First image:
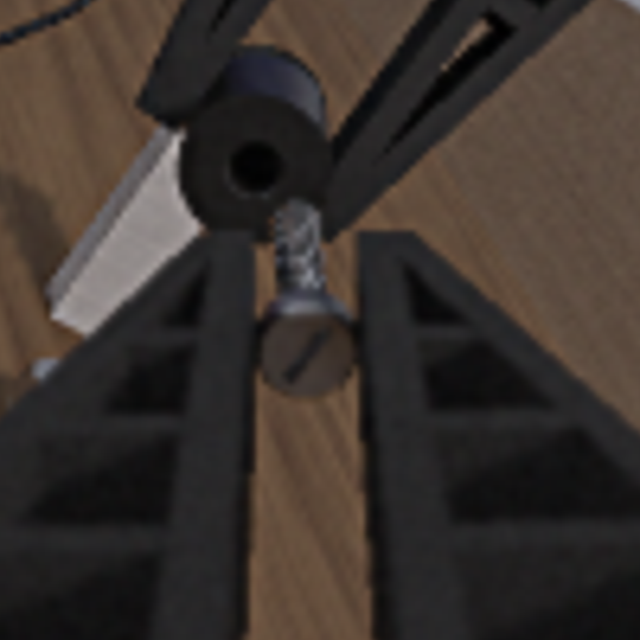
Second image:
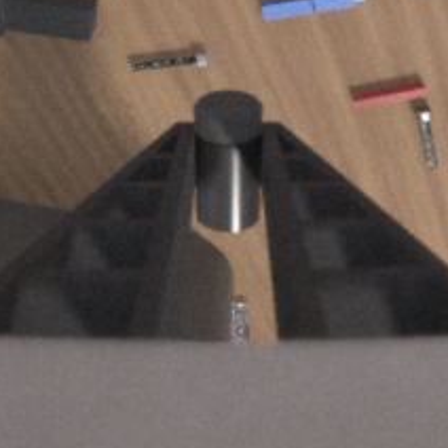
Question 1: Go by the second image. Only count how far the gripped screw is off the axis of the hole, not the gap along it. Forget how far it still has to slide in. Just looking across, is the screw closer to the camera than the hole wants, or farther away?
closer
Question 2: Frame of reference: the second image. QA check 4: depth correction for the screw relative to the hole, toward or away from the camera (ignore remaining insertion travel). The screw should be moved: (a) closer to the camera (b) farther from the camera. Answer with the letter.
b
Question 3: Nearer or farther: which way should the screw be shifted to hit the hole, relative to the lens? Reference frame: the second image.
Farther
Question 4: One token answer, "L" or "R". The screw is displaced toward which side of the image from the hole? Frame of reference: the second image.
R
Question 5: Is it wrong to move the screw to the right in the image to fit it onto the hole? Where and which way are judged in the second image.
Yes
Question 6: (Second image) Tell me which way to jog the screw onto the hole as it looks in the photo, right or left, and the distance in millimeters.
Left, 2.7 millimeters
